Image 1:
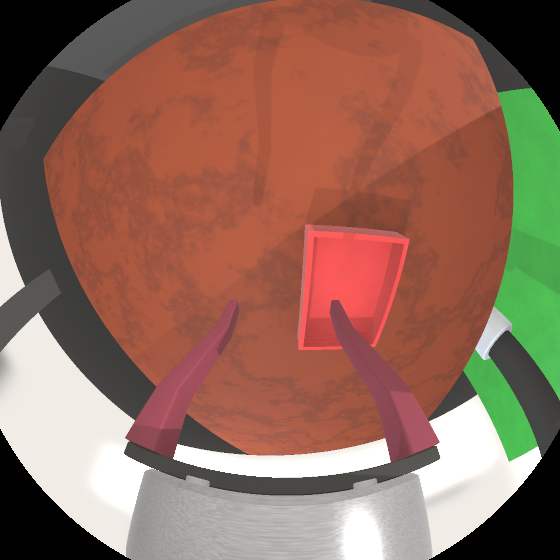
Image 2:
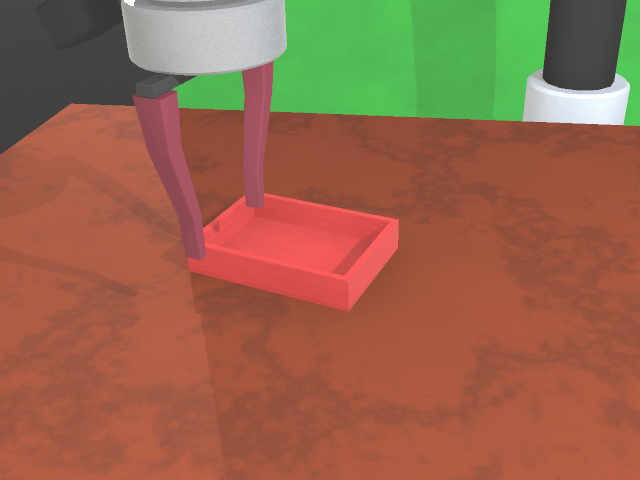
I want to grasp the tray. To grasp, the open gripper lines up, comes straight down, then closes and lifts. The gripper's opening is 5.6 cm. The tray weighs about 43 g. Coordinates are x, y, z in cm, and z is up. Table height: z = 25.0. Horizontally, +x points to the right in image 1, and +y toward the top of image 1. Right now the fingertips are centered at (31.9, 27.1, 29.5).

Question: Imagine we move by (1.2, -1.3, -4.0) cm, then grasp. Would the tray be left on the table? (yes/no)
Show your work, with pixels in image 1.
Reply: Open fingertips: (264, 291) and (332, 291)
Their height above the table: 0.5 cm
Way in: clear.
The fingers overlap it by 1.5 cm from their tips.
Width at the pads: 0.3 cm
Once gripped, the pads press on it head-on.
Weight: about 43 g
Center of mass: (347, 292), 3.6 cm horizontally from the middle of where it's gripped
The pads can hold that.
Answer: no

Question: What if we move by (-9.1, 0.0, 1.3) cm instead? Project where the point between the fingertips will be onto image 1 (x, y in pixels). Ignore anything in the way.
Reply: (145, 311)

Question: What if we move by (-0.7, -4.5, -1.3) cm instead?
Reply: (275, 343)

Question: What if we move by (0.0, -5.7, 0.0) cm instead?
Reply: (283, 365)

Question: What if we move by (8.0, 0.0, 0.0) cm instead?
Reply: (401, 305)
